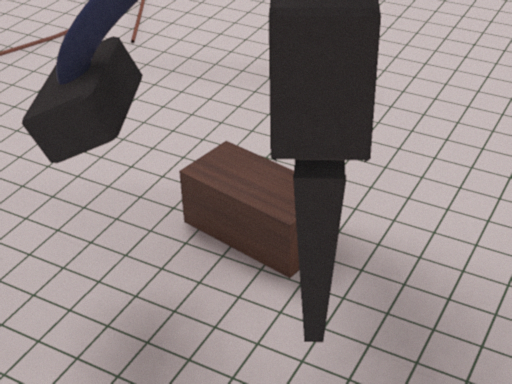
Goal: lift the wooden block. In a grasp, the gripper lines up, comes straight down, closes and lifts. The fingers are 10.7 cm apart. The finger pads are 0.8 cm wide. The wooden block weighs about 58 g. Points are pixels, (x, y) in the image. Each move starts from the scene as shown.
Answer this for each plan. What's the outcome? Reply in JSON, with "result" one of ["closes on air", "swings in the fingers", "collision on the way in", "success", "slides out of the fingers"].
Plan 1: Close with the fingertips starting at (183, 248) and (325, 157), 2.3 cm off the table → {"result": "success"}
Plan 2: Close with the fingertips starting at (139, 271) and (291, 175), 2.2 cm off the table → {"result": "success"}
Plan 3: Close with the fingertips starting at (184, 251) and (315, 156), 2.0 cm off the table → {"result": "success"}
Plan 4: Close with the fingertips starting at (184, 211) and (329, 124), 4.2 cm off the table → {"result": "closes on air"}
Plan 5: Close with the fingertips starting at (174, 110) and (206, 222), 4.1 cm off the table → {"result": "closes on air"}
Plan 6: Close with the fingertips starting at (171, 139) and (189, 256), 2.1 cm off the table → {"result": "slides out of the fingers"}
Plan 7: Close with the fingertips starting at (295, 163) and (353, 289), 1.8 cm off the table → {"result": "slides out of the fingers"}
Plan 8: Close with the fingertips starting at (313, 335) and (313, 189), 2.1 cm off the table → {"result": "slides out of the fingers"}
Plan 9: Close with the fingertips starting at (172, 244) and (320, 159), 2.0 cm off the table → {"result": "success"}
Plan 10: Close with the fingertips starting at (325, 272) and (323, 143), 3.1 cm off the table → {"result": "slides out of the fingers"}
